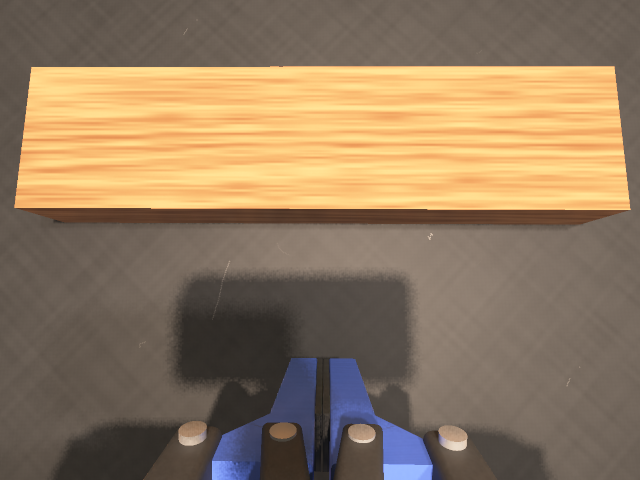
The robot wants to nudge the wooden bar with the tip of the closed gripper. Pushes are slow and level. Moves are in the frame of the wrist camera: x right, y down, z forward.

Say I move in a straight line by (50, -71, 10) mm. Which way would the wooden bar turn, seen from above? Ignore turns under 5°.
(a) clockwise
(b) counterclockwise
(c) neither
b
